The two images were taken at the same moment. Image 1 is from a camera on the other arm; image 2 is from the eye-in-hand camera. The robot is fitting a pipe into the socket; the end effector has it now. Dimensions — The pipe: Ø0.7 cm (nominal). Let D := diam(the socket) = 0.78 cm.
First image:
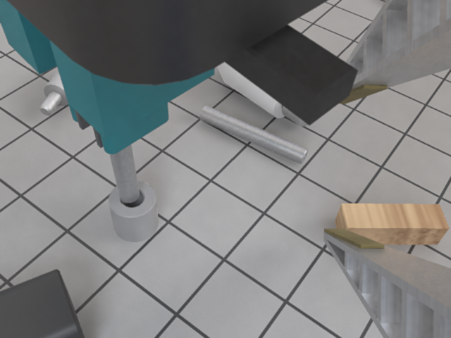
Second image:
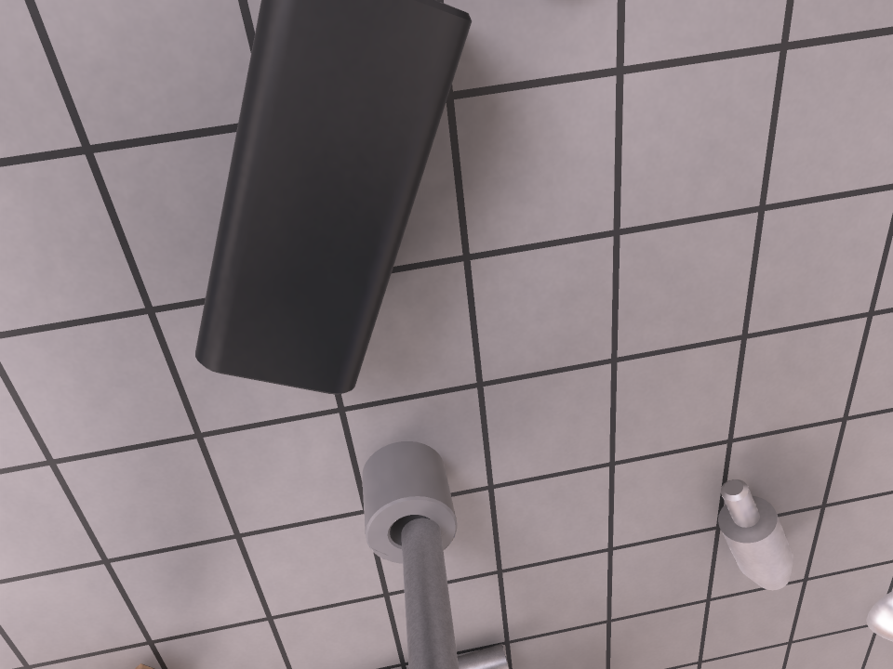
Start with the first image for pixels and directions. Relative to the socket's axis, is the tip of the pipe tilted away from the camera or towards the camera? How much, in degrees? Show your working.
If it were straight, the pipe would be seen about 39° from end-on
It's seen about 34° from end-on
Its tail end leans 39 - 34 = 5° towards the camera, so its tip points away from the camera
Answer: Away, 5°

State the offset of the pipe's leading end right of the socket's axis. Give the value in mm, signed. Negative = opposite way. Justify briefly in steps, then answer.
Tip at (129, 194), socket at (132, 197)
Gap along the axis ≈ 0.4 mm
Pushed straight in, it lands at (129, 195)
Its miss has a component of 2.5 px left
Scale that way ≈ 2.96 px/mm
Offset = 2.5 / 2.96 = 0.8 mm
Answer: -0.8

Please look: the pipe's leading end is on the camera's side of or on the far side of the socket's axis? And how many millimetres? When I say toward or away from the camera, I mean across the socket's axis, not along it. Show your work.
The first image: tip at (129, 194), socket at (132, 197)
The second image: tip at (421, 533), socket at (412, 532)
Let g be the gap along the axis, d the offset away from the first image's camera, and s the offset to the right in the first image
s ≈ -0.8 mm
In the first image it looks 1.3 mm out along the axis: 0.62 g + 0.79 d = 1.3
In the second image it looks 1.5 mm across the axis (right is positive): 0.79 d - 0.61 s = 1.5
Solving: g = 0.5 mm, d = 1.3 mm
Answer: Far side, 1.3 mm

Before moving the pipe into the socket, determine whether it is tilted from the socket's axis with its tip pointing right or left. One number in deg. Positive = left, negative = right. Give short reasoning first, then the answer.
Tip at (129, 194)
20 mm back along its center line: (122, 158)
If it were straight, that would be at (123, 155)
The difference has a component of 1.7 px left
At about 3.27 px/mm, that's 1.7 / 3.27 = 0.5 mm
Its tail end leans asin(0.5 / 20) = 1° that way, so its tip points right
Answer: -1
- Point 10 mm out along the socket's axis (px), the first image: (129, 179)
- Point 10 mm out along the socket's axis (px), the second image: (418, 578)
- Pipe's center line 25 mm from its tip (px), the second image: (432, 658)
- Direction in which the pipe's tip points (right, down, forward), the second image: [-0.10, -0.44, 0.89]
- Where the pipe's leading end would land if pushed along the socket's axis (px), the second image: (420, 531)
